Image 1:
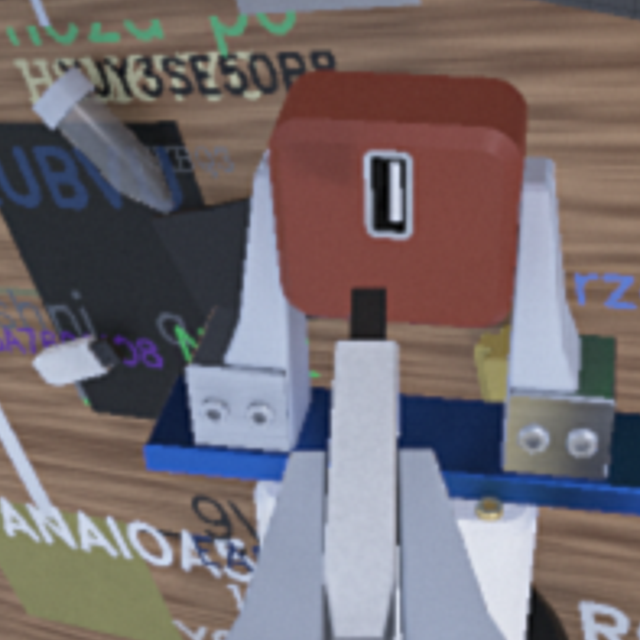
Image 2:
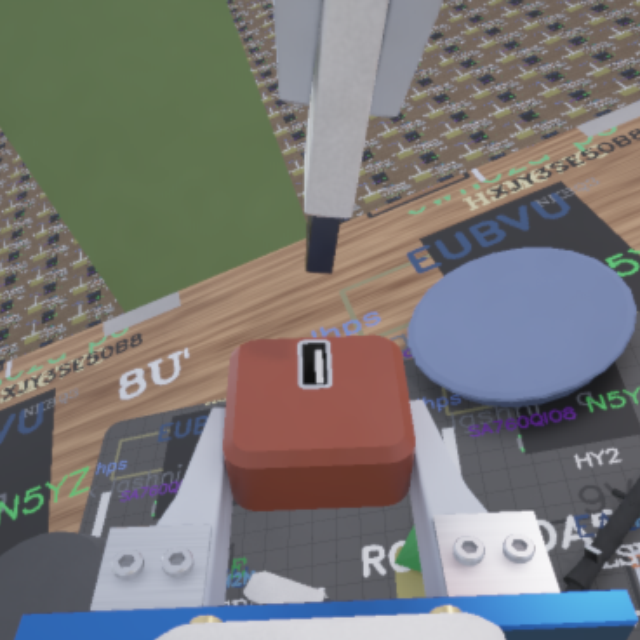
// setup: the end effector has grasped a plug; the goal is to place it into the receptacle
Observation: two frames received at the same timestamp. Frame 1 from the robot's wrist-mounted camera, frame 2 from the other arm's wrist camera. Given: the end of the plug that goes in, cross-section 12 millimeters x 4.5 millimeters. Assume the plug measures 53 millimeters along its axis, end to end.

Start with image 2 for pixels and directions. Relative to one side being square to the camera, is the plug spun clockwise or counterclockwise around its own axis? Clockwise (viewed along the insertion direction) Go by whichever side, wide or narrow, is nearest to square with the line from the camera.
counterclockwise
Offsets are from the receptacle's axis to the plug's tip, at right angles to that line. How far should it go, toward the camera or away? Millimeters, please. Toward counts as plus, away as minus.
-1 mm
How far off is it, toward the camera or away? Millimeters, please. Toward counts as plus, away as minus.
+1 mm
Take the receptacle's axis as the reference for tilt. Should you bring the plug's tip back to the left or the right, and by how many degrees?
The right, 7.7°
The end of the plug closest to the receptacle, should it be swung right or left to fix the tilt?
It should be swung right.
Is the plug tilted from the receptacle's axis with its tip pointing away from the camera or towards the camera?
away
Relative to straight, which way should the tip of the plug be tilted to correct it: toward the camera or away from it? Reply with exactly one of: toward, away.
toward
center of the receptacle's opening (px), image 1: [388, 195]
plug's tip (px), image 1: [369, 322]
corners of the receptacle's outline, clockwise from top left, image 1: [370, 155], [405, 157], [406, 233], [372, 231]
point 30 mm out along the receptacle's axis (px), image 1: [354, 326]
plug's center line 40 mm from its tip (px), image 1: [362, 567]
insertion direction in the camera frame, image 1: [0.17, -0.72, 0.67]
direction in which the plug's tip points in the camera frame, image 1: [0.04, -0.75, 0.66]
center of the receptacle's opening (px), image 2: [314, 363]
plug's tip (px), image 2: [318, 252]
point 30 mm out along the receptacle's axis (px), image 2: [309, 234]
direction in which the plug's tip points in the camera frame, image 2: [-0.11, 0.61, 0.78]
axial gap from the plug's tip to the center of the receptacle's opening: 27 mm
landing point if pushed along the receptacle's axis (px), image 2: [322, 367]
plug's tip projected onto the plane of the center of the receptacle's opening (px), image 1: [398, 204]
